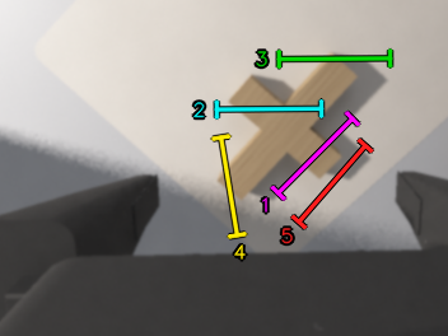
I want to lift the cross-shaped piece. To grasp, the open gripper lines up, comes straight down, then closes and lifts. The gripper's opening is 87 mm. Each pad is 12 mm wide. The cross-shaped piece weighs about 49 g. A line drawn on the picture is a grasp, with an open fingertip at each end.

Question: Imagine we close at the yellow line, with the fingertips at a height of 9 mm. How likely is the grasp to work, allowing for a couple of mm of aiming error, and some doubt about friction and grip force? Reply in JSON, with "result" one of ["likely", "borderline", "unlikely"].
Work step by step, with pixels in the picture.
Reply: Open fingertips: (221, 137) and (237, 235)
Way in: clear.
The fingers overlap it by 6 mm from their tips.
They only catch its edge, so the first finger pushes it aside.
Answer: {"result": "unlikely"}
